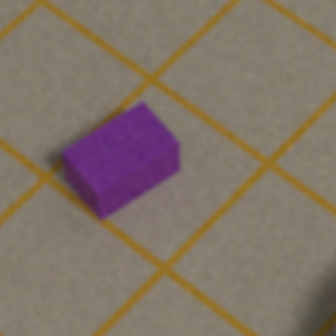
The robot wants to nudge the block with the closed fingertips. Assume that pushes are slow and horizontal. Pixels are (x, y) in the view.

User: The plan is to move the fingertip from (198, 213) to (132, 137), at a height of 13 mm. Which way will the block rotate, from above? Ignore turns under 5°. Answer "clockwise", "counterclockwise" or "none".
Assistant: counterclockwise
